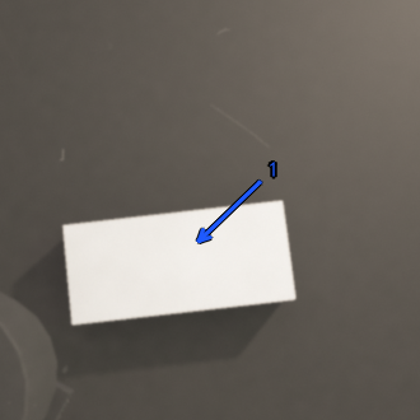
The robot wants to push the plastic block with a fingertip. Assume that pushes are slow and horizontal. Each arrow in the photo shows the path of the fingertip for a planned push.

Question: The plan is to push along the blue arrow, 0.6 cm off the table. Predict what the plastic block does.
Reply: It slides, and turns clockwise by about 20° (seen from above).
